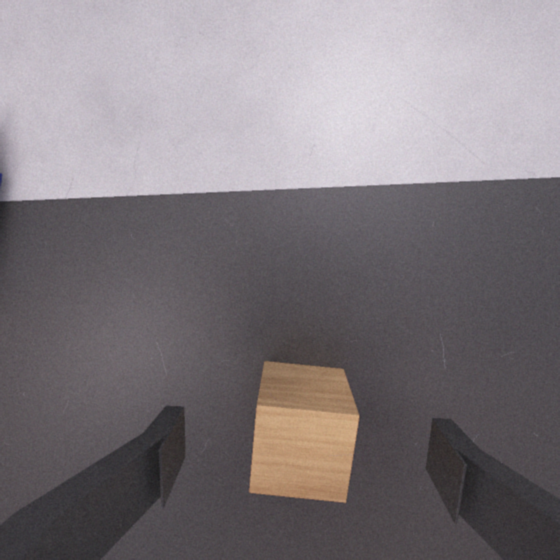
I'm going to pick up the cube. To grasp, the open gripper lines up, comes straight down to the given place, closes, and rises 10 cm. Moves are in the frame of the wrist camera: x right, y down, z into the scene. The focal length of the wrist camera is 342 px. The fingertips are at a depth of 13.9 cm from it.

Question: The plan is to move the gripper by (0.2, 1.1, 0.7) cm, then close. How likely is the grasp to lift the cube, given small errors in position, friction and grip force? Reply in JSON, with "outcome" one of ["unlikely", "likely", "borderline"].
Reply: {"outcome": "unlikely"}

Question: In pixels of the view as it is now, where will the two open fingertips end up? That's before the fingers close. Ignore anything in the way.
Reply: (193, 450) and (425, 461)
